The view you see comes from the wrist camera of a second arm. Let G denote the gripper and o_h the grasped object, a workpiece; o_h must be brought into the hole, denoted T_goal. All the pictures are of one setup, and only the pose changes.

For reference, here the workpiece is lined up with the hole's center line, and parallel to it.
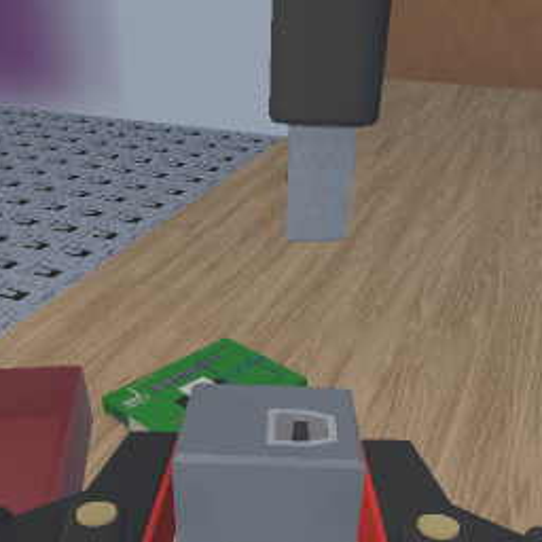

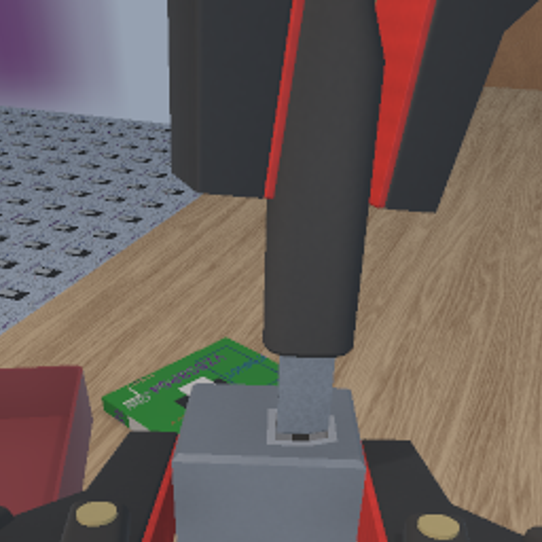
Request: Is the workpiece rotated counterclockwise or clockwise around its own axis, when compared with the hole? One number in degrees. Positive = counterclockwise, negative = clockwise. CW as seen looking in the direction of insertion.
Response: 0
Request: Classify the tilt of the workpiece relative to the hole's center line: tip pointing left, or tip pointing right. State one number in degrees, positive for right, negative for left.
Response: 0
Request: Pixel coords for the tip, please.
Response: [301, 421]
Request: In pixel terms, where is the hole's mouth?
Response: [301, 427]
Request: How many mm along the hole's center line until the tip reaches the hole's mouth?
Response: 1.0 mm

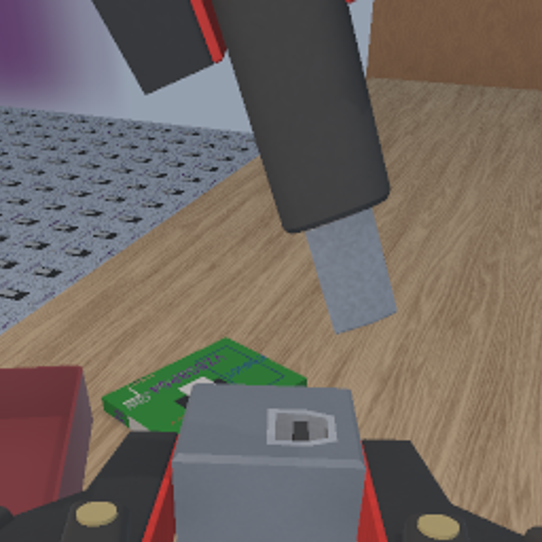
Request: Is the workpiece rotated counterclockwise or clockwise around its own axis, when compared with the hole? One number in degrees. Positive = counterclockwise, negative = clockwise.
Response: -3
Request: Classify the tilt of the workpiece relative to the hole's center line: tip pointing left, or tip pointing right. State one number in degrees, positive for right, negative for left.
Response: 21
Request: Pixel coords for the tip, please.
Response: [365, 315]
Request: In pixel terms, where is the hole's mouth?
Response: [301, 427]
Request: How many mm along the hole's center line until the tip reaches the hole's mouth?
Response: 19.6 mm

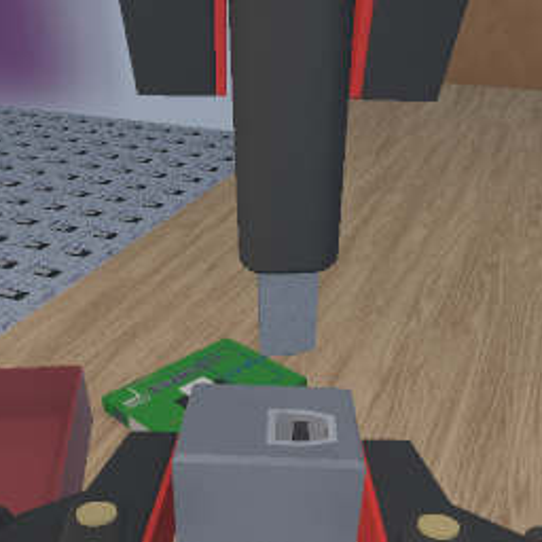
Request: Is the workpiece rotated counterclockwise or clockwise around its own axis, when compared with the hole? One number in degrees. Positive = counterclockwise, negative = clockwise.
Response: 4
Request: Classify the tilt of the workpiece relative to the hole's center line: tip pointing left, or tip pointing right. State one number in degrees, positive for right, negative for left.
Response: 2
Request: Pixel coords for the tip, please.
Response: [286, 340]
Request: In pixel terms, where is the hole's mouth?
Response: [301, 427]
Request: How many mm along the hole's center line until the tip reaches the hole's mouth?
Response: 12.8 mm

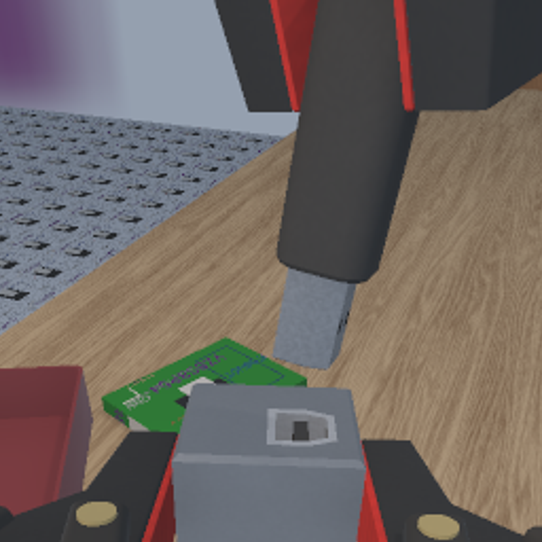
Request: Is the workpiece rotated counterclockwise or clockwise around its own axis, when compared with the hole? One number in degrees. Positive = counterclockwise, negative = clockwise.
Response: -19
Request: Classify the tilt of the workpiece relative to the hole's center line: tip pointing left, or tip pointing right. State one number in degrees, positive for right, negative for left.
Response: -8
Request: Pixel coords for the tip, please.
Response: [307, 355]
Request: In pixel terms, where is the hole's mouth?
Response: [301, 427]
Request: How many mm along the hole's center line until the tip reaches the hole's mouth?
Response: 11.9 mm

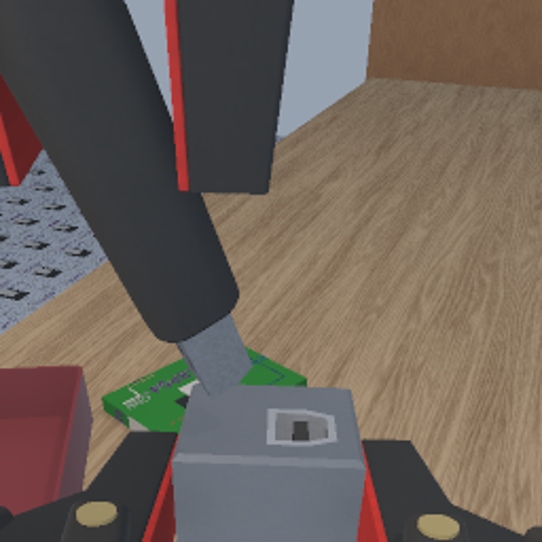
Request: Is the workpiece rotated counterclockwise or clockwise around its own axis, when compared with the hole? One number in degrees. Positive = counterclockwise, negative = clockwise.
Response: 28
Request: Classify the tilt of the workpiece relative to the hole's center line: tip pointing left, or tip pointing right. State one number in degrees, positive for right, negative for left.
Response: 17
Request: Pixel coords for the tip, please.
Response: [222, 370]
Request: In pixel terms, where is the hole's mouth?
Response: [301, 427]
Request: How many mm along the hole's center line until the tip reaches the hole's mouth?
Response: 8.0 mm

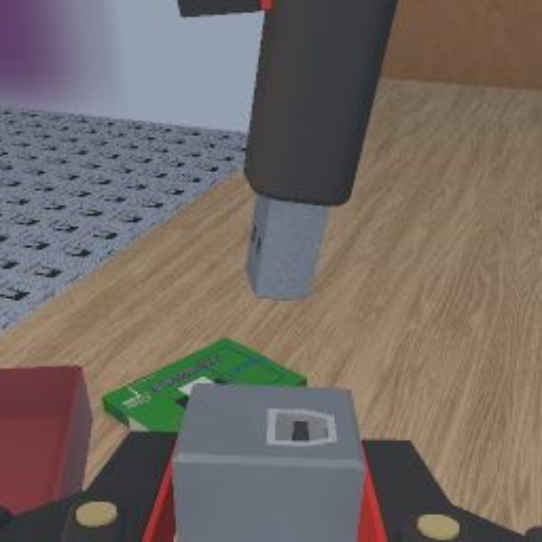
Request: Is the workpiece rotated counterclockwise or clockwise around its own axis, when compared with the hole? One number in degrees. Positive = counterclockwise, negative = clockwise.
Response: 12
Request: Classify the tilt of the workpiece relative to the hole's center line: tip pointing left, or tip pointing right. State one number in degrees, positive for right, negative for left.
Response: -8
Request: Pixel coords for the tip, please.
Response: [277, 286]
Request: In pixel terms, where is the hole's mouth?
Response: [301, 427]
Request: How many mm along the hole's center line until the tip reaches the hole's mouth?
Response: 20.3 mm

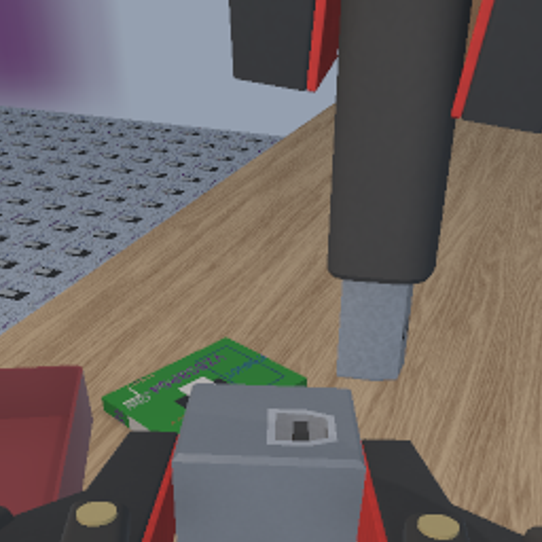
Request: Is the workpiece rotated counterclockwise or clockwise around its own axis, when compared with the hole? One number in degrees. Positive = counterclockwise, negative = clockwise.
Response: -18
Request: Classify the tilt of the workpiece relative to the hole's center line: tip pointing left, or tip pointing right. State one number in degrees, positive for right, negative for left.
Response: 2
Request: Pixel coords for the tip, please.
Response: [371, 369]
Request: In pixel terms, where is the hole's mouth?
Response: [301, 427]
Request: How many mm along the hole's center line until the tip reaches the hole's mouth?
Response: 12.2 mm
